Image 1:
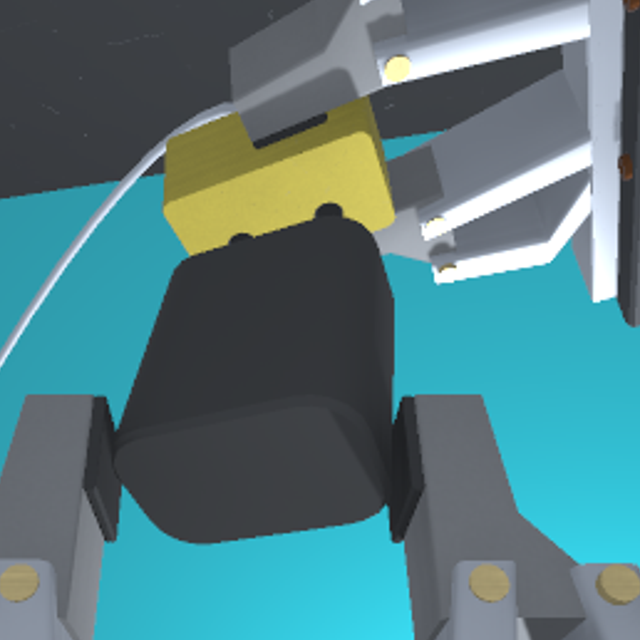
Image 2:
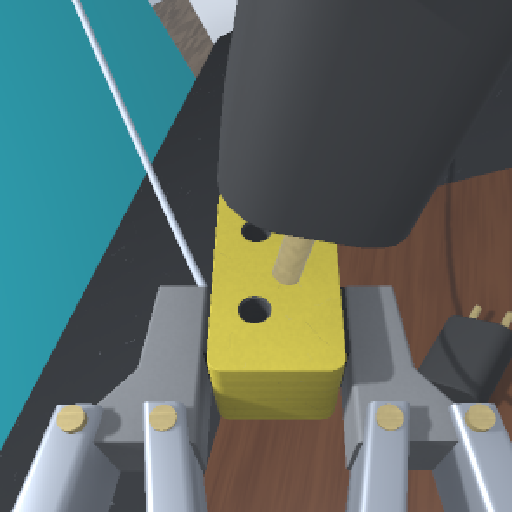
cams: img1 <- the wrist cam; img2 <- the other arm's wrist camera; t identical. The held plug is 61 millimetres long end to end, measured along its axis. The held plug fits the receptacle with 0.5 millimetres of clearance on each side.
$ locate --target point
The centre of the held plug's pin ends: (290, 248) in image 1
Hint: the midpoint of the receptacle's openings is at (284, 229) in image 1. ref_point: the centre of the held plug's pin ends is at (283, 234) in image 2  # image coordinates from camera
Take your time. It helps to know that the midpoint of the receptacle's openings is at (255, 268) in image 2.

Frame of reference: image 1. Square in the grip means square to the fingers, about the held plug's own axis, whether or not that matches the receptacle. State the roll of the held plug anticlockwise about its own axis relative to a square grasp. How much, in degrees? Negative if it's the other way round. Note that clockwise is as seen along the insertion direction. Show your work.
Across its tip, its midline runs from (235, 263) to (348, 231)
Square in the fingers, that would run from (231, 243) to (350, 252)
So it's rolled about 22° anticlockwise
Answer: 22

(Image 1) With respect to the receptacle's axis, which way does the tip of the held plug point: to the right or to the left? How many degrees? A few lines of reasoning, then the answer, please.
Tip at (290, 248)
50 mm back along its center line: (257, 430)
If it were straight, that would be at (305, 470)
The difference has a component of 44.1 px to the left
At about 6.45 px/mm, that's 44.1 / 6.45 = 6.8 mm
Its tail end leans asin(6.8 / 50) = 8° that way, so its tip points to the right
Answer: Right, 8°

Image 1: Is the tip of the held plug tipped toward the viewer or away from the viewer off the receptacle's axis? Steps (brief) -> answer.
If it were straight, the held plug would be seen about 43° from end-on
It's seen about 32° from end-on
Its tail end leans 43 - 32 = 11° toward the viewer, so its tip points away from the viewer
Answer: Away

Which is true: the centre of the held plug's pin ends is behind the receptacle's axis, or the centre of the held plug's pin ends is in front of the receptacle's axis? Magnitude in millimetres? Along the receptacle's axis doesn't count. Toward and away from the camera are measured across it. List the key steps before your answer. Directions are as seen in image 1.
Image 1: tip at (290, 248), receptacle at (284, 229)
Image 2: tip at (283, 234), receptacle at (255, 268)
Let g be the gap along the axis, d the offset away from image 1's camera, and s the offset to the right in image 1
s ≈ 0.9 mm
In image 1 it looks 3.4 mm out along the axis: 0.66 g + 0.75 d = 3.4
In image 2 it looks 5.0 mm across the axis (right is positive): -0.94 d - 0.35 s = 5.0
Solving: g = 11.6 mm, d = -5.7 mm
Answer: In front, 5.7 mm
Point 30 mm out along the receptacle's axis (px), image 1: (291, 341)
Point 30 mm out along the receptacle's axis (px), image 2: (248, 126)
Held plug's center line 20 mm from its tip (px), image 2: (319, 125)
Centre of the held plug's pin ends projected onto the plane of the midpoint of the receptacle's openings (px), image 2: (283, 278)
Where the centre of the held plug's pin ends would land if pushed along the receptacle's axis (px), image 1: (287, 207)
